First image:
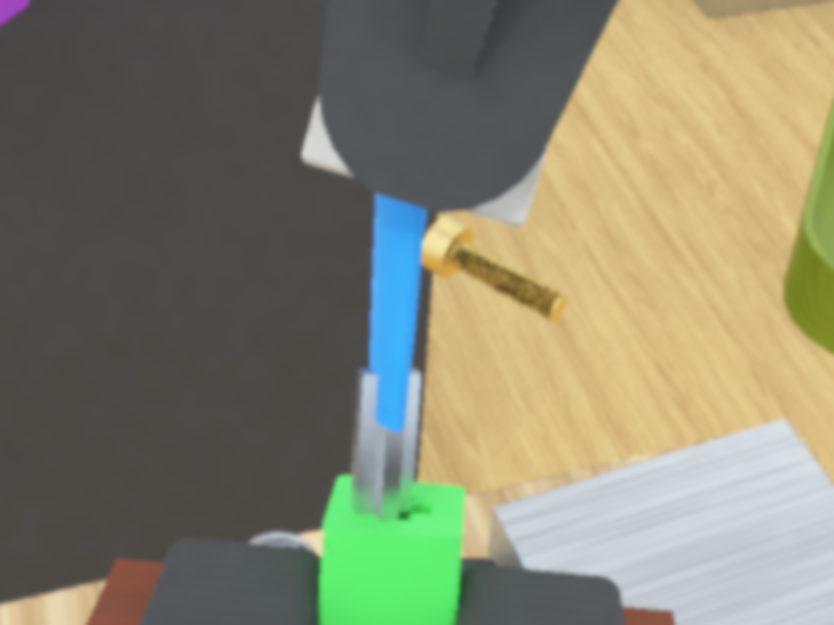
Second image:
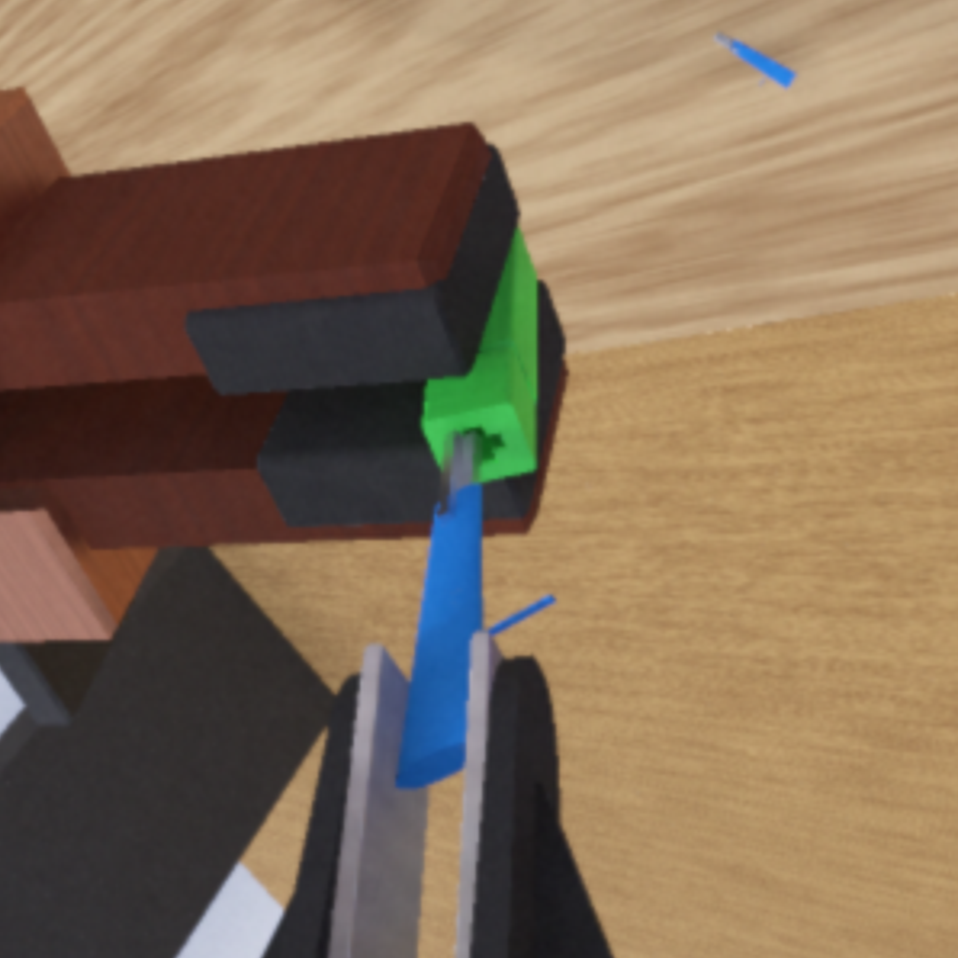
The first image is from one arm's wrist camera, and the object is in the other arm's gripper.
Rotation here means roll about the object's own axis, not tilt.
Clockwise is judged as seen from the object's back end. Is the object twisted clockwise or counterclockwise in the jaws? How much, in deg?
Counterclockwise, 25 degrees

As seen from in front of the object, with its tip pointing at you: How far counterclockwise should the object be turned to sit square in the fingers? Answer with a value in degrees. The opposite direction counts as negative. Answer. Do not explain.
25

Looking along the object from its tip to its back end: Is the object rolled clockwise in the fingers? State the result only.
Yes

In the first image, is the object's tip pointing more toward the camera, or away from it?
Away
